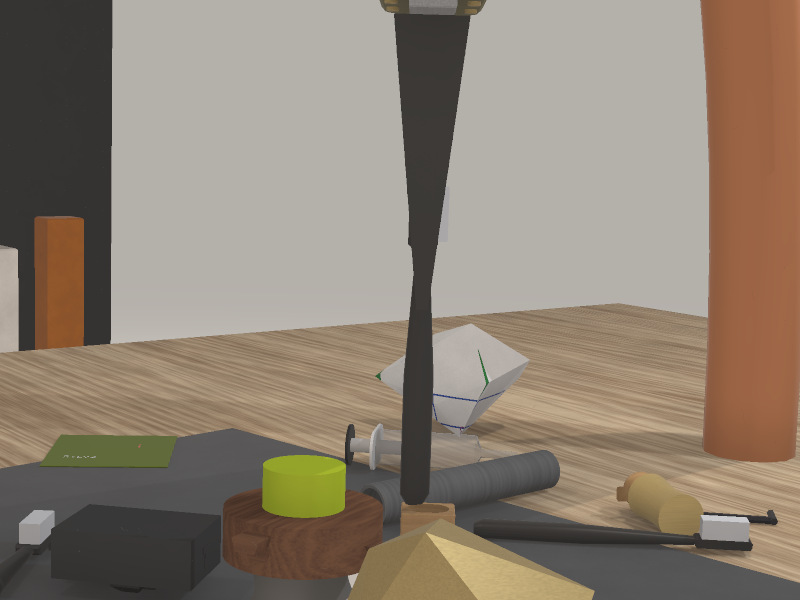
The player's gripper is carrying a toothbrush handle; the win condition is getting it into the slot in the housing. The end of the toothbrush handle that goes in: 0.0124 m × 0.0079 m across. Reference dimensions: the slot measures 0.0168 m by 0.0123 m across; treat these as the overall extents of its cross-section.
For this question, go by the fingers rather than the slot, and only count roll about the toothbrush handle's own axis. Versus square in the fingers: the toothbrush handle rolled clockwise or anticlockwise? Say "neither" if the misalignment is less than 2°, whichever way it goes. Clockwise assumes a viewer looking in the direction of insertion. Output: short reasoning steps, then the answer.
Across its bottom, its midline runs from (406, 504) to (422, 502)
Square in the fingers, that would run from (404, 502) to (423, 503)
So it's rolled about 29° anticlockwise
Final answer: anticlockwise
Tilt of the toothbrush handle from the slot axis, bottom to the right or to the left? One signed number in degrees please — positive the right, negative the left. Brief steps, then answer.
Bottom at (414, 503)
50 mm back along its center line: (418, 378)
If it were straight, that would be at (418, 378)
The difference has a component of 0.0 px to the right
At about 2.56 px/mm, that's 0.0 / 2.56 = 0.0 mm
Its top leans asin(0.0 / 50) = 0° that way
Final answer: 0
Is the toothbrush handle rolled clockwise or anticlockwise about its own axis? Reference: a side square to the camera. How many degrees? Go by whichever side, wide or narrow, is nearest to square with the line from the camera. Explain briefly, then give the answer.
Across its bottom, its midline runs from (406, 504) to (422, 502)
Square to the camera, that would run from (404, 502) to (423, 503)
So it's rolled about 29° anticlockwise
Final answer: 29° anticlockwise
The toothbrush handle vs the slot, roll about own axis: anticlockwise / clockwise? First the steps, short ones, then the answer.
Across its bottom, its midline runs from (406, 504) to (422, 502)
Matched to the slot, that would run from (404, 502) to (423, 503)
So it's rolled about 29° anticlockwise
Final answer: anticlockwise
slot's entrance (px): (428, 508)
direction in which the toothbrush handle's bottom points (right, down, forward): [-0.03, 0.99, 0.13]
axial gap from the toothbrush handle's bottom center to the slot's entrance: 2.4 mm
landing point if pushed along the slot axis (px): (414, 509)
